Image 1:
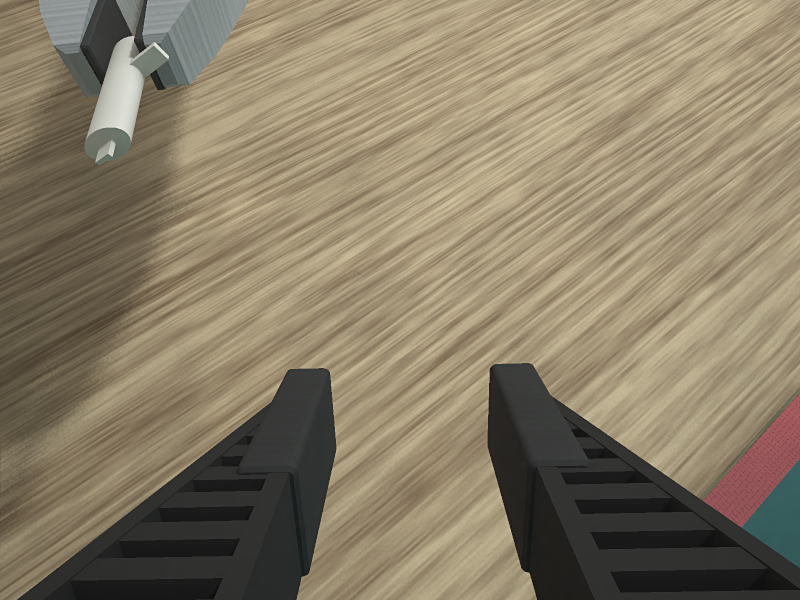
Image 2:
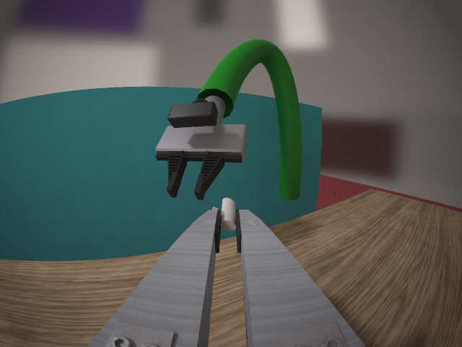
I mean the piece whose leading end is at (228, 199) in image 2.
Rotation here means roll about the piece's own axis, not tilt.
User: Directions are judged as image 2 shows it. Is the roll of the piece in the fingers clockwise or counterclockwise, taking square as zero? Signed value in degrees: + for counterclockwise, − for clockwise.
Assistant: -27
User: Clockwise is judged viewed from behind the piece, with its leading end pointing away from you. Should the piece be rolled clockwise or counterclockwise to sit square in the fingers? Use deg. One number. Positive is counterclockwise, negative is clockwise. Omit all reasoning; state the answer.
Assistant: 27
